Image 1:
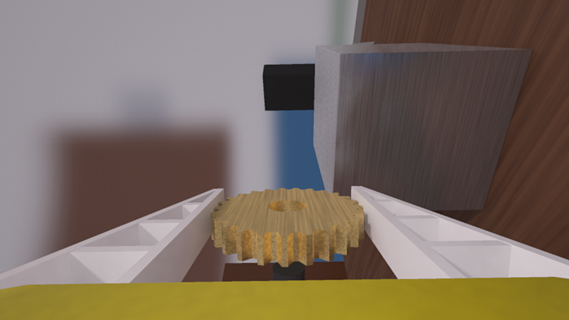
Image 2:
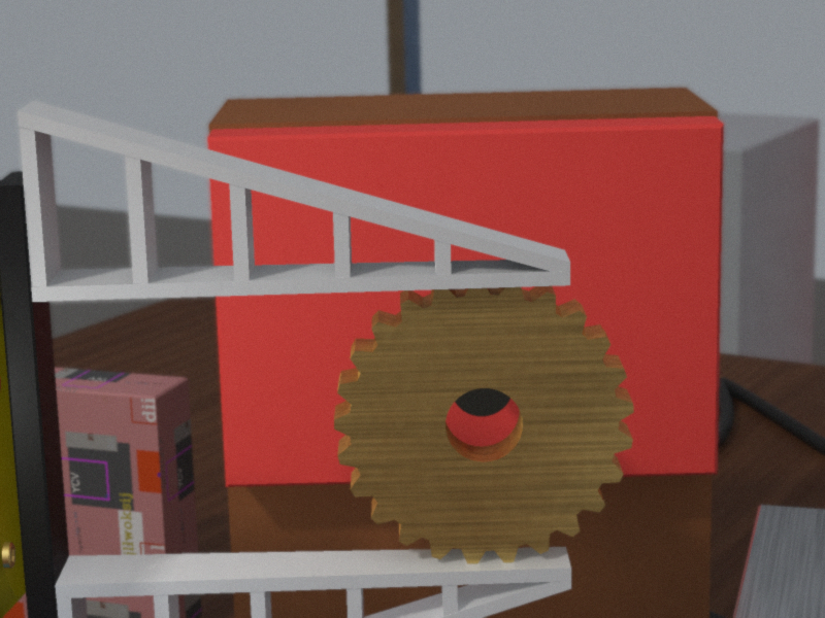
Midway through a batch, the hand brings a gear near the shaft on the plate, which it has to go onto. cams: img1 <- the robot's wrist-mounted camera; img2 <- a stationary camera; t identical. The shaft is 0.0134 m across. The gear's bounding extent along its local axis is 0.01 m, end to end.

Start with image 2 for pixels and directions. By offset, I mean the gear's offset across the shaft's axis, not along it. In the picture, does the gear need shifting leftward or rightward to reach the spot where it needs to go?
It needs shifting rightward.
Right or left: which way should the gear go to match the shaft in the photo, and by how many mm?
Right, 0.8 mm
